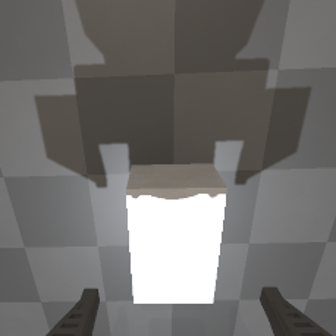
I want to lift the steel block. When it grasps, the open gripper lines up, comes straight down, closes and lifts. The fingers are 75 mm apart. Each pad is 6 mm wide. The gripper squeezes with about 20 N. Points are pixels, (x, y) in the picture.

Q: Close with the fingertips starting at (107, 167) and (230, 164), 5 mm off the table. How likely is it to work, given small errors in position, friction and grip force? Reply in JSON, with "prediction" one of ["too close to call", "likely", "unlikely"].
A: {"prediction": "too close to call"}
